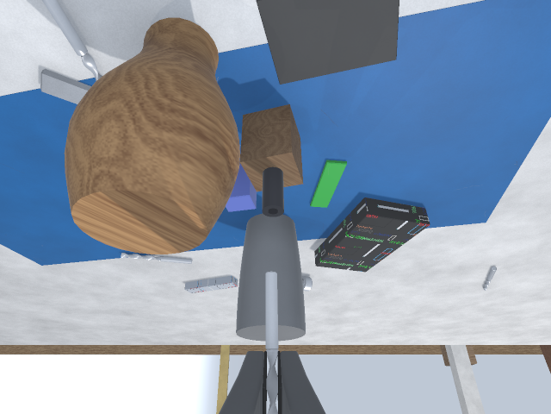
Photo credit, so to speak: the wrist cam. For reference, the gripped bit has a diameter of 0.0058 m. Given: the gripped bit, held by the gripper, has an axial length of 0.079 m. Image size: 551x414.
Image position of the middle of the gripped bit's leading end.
(271, 272)

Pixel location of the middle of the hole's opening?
(273, 211)

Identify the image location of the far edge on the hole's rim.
(273, 214)

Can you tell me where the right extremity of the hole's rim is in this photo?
(278, 211)

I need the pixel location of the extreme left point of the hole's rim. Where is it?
(267, 211)

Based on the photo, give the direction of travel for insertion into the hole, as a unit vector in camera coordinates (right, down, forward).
[0.00, -0.84, 0.54]

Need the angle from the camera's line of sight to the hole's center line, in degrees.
58.1

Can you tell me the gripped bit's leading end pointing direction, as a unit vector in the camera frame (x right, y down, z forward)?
[-0.01, -0.93, 0.38]

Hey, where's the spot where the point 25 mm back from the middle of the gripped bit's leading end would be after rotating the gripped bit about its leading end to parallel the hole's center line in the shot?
(271, 324)

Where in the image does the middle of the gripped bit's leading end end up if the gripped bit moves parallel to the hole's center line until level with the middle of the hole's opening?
(271, 207)

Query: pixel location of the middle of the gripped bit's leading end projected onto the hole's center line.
(273, 275)

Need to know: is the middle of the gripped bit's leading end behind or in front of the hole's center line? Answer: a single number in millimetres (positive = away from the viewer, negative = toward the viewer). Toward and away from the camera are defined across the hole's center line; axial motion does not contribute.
-4.3

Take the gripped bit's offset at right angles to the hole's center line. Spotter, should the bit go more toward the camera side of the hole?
No

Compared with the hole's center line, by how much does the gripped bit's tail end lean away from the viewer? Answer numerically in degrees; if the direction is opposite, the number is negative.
10.3
